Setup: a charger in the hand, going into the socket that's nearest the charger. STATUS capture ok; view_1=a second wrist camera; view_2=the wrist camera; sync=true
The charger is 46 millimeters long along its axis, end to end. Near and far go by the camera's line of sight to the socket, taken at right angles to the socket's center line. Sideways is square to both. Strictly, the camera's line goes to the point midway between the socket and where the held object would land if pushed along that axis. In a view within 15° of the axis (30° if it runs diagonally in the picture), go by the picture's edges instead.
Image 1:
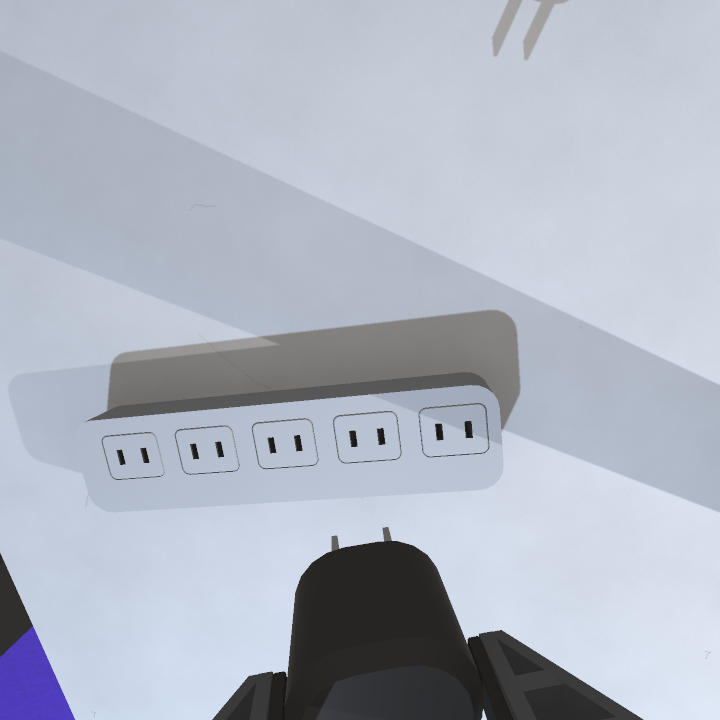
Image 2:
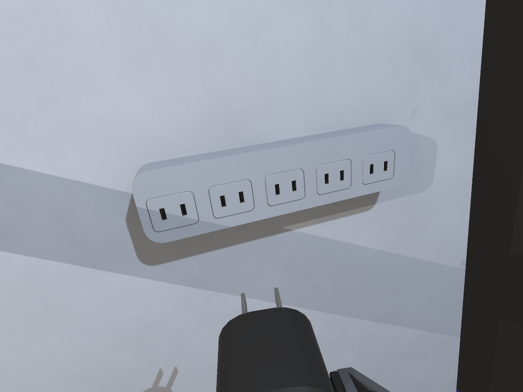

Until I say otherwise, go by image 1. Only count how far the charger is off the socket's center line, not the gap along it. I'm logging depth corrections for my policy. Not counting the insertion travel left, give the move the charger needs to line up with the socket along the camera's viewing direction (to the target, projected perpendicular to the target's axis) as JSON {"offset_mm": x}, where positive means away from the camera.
{"offset_mm": 10}

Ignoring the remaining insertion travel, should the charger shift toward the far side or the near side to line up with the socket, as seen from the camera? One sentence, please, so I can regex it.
It should shift toward the far side.

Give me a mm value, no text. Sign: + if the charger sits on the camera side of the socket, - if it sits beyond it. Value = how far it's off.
10

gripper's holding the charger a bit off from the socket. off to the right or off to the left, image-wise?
to the right

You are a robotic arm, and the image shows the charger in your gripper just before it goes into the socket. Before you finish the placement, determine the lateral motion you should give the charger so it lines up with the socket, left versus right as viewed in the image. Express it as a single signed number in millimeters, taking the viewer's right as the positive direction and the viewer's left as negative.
-5 mm

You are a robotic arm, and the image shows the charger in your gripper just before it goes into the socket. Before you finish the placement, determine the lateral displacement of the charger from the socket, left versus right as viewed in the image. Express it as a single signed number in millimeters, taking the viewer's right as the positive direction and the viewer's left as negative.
+5 mm

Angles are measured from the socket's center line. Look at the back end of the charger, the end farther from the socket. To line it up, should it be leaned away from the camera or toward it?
Away

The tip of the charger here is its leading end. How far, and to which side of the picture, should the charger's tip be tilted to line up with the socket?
10° to the right
